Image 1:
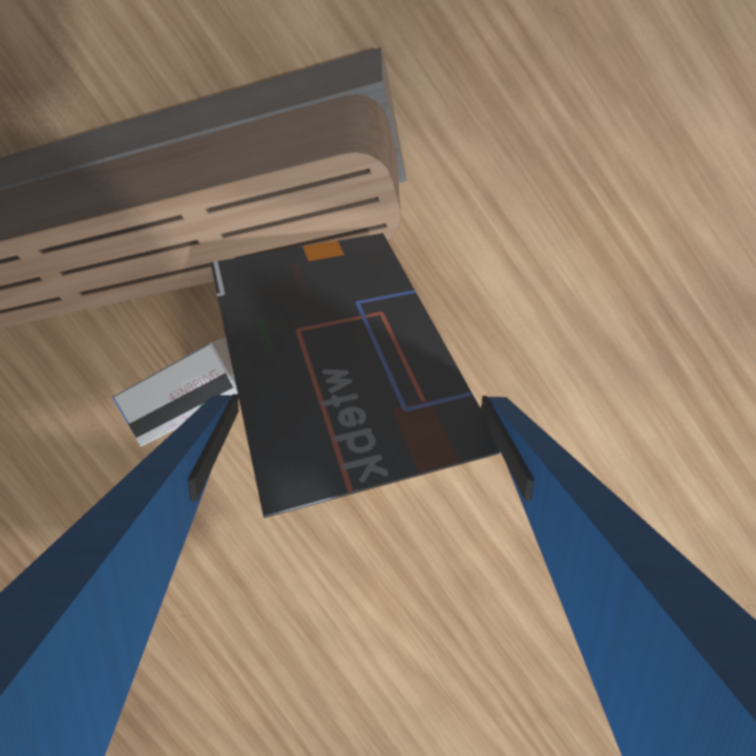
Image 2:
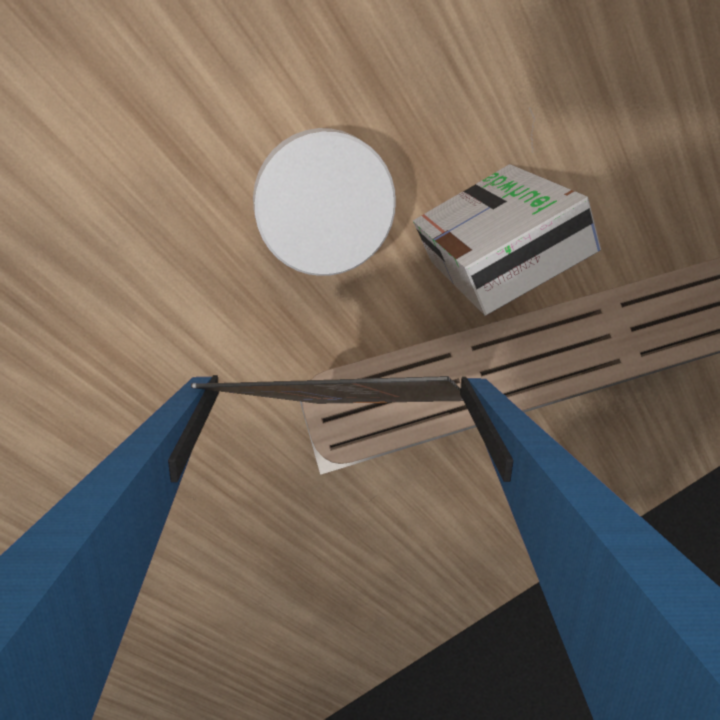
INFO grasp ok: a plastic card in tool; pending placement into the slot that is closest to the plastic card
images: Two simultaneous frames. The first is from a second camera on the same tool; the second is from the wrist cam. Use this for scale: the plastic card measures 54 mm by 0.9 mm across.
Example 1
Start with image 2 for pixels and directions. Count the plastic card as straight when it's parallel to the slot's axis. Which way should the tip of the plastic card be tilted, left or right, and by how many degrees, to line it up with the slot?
Left, 17 degrees

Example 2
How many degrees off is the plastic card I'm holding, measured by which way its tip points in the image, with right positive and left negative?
17°

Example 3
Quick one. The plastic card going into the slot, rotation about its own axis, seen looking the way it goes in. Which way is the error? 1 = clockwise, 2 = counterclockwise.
1

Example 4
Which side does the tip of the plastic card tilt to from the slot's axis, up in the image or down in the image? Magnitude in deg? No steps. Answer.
4 degrees up

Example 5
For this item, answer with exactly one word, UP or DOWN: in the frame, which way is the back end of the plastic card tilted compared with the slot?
DOWN

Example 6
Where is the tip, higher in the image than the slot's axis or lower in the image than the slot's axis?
Lower

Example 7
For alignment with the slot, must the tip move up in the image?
Yes
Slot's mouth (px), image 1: (297, 218)
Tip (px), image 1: (299, 247)
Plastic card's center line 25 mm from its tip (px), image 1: (319, 299)
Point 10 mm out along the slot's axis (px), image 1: (295, 238)
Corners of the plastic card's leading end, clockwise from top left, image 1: (214, 260), (378, 233), (378, 235), (215, 263)
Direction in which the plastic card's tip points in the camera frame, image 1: [-0.30, -0.73, 0.61]
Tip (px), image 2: (391, 401)
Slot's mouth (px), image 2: (391, 400)
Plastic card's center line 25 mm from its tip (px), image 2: (376, 397)
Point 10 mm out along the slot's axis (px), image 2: (394, 397)
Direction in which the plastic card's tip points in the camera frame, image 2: [0.25, 0.11, 0.96]
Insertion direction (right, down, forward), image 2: [-0.04, 0.18, 0.98]
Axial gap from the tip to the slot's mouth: 17.2 mm
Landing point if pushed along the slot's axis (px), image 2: (386, 406)
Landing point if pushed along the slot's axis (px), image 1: (303, 212)

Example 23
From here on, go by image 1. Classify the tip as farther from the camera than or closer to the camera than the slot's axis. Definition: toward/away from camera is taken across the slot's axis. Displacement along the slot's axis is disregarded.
Closer

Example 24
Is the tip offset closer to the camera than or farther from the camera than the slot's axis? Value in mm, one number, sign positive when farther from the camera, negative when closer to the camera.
-2.7

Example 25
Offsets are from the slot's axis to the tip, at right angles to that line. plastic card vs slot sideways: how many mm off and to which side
1.5 mm, right

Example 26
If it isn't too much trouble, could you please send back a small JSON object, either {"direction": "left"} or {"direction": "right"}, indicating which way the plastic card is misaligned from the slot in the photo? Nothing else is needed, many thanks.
{"direction": "right"}
